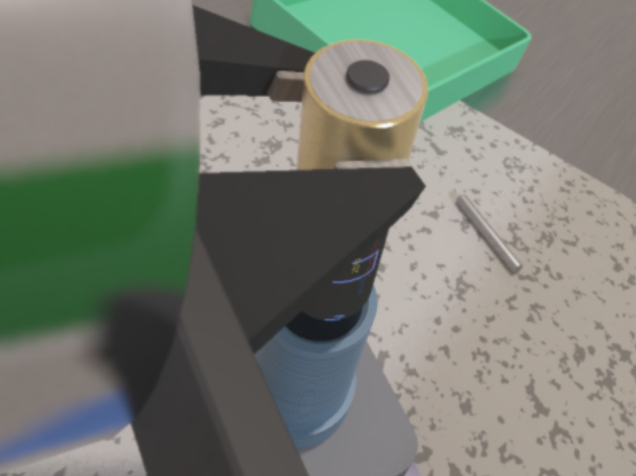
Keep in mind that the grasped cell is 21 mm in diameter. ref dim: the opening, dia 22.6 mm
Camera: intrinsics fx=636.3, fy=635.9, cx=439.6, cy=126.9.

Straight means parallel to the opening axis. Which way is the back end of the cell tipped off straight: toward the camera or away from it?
The back end is tipped toward the camera.
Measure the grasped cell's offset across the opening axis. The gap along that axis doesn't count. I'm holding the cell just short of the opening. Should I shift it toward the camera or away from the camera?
I should shift it away from the camera.
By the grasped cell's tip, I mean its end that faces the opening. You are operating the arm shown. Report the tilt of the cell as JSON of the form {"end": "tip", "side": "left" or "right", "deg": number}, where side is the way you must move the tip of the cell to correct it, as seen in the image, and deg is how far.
{"end": "tip", "side": "left", "deg": 2}
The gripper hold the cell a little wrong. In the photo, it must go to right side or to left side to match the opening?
Left side
